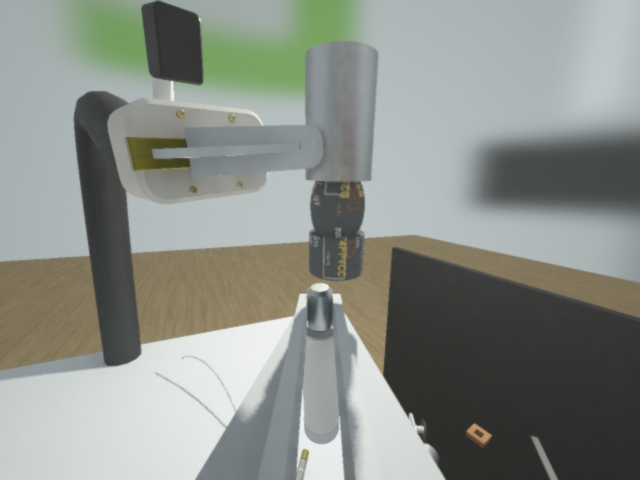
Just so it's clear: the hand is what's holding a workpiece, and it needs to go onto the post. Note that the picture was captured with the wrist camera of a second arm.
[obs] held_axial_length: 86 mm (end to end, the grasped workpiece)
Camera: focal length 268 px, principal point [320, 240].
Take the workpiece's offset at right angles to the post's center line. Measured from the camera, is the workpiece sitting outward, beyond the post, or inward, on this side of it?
Inward

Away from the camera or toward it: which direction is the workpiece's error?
Toward the camera.

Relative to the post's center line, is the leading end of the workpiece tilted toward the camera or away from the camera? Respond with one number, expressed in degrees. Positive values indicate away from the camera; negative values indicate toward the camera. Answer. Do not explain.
-2

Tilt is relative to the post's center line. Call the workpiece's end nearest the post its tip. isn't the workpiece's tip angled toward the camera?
yes
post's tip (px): [319, 287]
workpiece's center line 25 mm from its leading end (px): [337, 217]
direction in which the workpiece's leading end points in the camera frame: [-0.01, 0.96, 0.26]
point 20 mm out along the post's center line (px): [319, 248]
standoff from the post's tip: 10.1 mm
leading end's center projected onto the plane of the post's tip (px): [335, 290]
